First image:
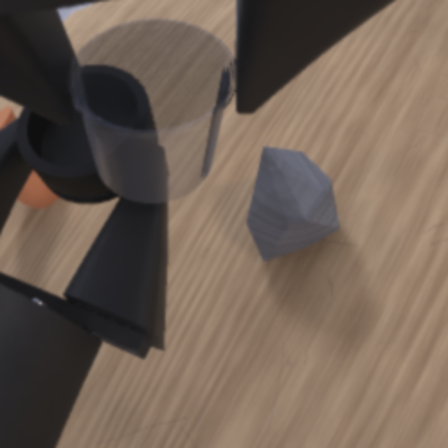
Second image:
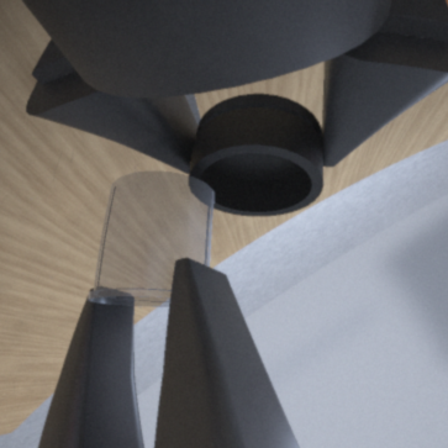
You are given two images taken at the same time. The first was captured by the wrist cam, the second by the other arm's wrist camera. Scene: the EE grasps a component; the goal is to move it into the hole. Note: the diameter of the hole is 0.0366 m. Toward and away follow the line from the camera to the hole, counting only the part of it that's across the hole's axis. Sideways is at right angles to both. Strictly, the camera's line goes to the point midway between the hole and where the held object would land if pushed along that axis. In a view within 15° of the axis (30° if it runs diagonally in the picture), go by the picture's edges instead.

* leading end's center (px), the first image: x=154, y=154
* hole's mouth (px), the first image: x=81, y=117
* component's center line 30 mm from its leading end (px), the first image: x=152, y=86
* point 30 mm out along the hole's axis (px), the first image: x=53, y=61
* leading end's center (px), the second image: x=162, y=193
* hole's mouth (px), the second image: x=255, y=186
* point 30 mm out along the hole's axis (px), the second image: x=251, y=270
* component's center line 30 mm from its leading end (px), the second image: x=151, y=282
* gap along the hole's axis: 3.0 mm
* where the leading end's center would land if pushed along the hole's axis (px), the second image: x=163, y=185
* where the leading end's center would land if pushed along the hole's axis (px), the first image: x=155, y=158
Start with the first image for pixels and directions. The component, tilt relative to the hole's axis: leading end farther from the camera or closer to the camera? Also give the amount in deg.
closer, 3.6 degrees
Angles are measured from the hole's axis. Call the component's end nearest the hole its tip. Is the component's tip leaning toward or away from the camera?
It's leaning toward the camera.
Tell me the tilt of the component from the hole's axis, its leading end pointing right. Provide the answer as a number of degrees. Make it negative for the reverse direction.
-8.2
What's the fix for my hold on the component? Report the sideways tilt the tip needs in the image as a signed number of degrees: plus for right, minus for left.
8.2°
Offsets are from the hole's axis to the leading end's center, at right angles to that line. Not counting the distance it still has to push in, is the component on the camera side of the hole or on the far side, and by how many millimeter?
On the camera side, 25.4 mm.
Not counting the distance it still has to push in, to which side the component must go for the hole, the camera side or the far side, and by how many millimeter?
To the far side, 25.4 mm.
